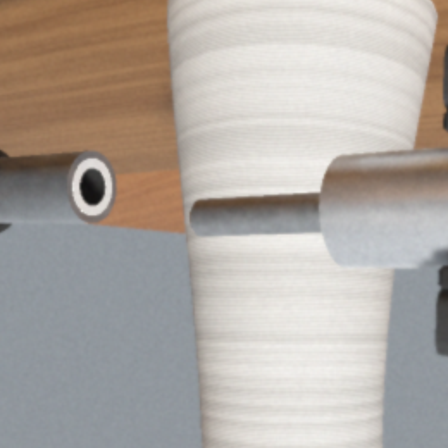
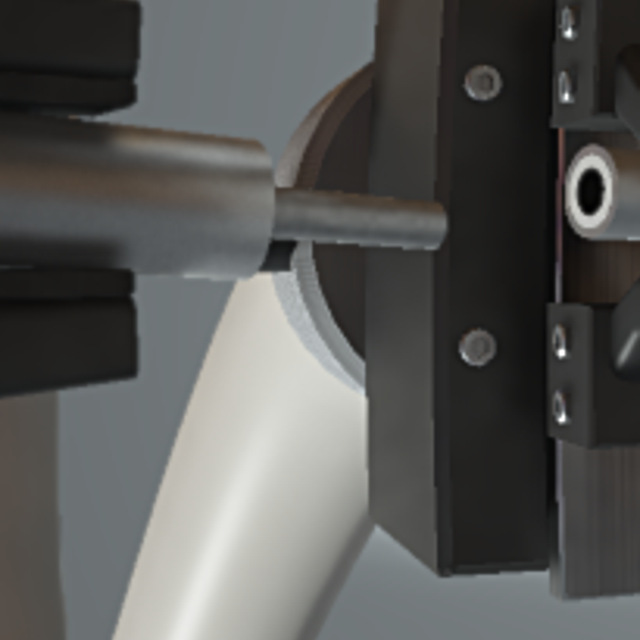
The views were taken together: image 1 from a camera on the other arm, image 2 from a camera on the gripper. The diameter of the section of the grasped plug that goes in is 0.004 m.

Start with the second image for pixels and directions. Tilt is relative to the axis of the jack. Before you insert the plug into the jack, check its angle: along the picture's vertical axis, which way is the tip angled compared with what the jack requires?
Down
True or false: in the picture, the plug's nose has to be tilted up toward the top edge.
True
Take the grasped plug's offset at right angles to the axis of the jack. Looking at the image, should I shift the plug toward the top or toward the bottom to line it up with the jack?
Shift it toward the top of the image.
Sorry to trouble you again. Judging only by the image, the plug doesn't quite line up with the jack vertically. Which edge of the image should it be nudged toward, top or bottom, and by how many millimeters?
Top, 3.7 mm
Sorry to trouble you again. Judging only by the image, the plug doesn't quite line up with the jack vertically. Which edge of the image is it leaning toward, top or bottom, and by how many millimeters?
Bottom, 3.7 mm
